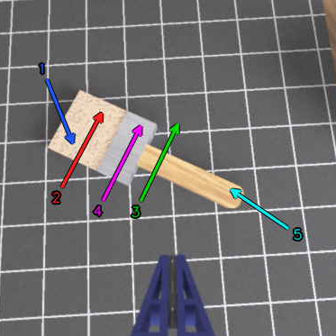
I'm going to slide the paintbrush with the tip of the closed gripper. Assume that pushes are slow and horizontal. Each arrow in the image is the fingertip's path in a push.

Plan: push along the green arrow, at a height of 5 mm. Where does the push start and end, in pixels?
From [141, 200] to [177, 125]

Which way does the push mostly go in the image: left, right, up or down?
up

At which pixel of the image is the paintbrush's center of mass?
[133, 151]

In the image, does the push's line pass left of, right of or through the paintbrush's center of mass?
Right of it

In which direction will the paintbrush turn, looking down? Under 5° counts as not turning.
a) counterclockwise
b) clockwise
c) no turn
a
